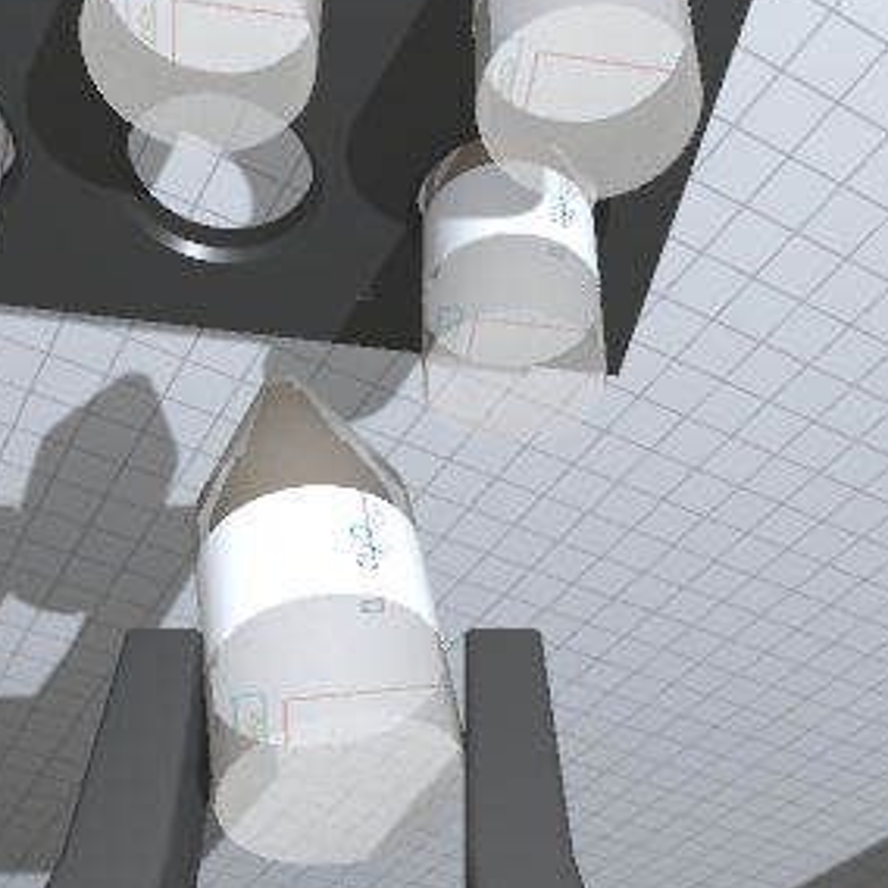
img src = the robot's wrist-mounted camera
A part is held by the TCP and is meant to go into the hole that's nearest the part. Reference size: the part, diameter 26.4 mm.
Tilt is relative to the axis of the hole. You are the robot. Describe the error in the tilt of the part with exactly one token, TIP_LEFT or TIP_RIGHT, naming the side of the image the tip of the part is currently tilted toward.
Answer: TIP_LEFT
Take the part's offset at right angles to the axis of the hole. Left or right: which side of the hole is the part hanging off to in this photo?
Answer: right
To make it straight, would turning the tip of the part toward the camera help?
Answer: Yes
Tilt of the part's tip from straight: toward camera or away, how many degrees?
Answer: Away, 8°
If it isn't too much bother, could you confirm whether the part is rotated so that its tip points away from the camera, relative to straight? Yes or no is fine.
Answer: Yes
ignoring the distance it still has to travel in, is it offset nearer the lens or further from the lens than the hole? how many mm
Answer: nearer the lens, 5.8 mm
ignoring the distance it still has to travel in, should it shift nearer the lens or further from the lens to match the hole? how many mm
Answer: further from the lens, 5.8 mm
